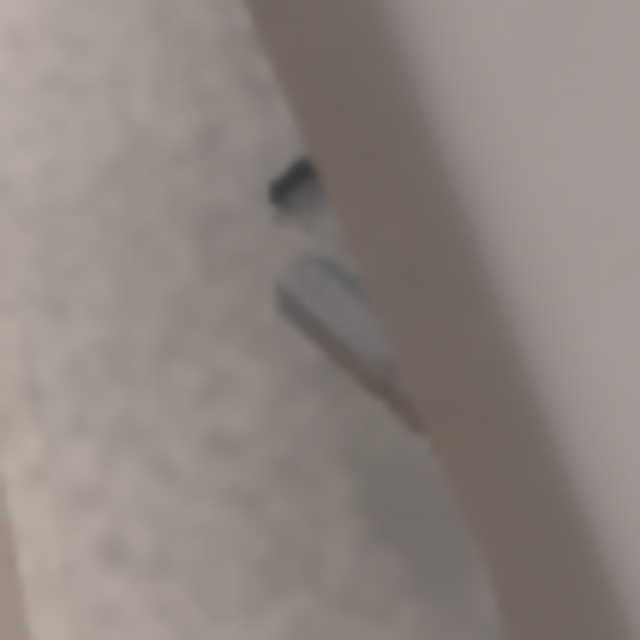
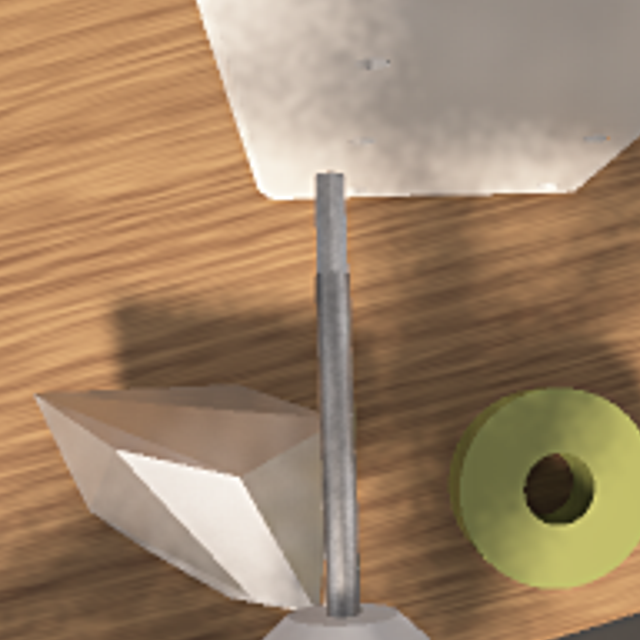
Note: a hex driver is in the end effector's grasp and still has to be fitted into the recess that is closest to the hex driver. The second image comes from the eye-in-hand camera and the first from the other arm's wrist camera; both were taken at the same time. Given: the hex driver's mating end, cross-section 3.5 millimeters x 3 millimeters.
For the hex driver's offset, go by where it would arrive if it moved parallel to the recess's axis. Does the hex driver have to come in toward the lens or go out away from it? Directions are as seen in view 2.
out
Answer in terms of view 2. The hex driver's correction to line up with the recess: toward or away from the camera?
Away
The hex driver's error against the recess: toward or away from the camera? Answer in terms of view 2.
Toward
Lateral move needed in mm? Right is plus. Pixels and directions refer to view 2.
5 mm
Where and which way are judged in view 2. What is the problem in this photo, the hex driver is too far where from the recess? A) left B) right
A
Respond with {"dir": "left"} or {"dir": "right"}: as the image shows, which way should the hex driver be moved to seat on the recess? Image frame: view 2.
{"dir": "right"}
